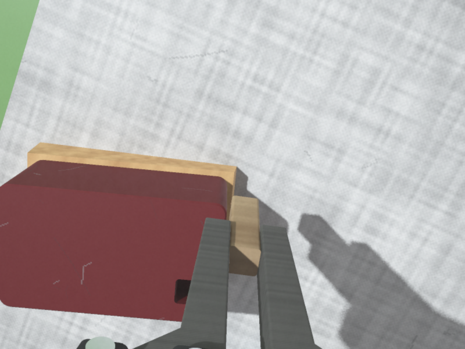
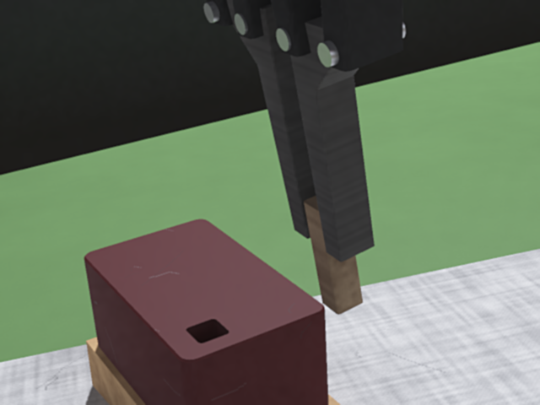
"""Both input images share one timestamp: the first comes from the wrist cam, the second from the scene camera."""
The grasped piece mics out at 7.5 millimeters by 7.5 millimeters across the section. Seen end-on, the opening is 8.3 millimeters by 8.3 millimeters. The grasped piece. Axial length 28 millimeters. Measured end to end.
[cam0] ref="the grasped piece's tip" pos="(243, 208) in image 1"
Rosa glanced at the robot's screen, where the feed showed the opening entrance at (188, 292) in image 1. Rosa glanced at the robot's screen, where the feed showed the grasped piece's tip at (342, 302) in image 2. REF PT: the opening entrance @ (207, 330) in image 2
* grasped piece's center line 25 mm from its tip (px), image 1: (243, 254)
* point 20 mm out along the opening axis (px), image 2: (199, 256)

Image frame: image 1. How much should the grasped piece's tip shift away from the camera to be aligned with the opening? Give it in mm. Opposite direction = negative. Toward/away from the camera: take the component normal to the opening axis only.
29

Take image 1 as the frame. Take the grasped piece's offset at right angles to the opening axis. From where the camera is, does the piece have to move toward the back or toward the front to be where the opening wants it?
back
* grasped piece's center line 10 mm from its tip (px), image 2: (336, 267)
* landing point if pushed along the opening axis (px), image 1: (243, 204)

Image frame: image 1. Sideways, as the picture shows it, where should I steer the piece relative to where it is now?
Further left

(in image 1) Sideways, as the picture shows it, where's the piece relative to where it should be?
Too far right
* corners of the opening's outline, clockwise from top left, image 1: (175, 278), (202, 281), (200, 305), (173, 303)
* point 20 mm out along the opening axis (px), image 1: (182, 327)

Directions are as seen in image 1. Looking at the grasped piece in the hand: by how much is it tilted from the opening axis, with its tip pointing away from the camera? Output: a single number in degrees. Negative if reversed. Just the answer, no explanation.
-7

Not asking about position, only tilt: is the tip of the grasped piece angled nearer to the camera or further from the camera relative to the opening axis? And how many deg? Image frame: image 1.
nearer, 7 deg
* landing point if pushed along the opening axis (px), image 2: (342, 315)
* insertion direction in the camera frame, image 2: [0.06, 0.91, 0.40]
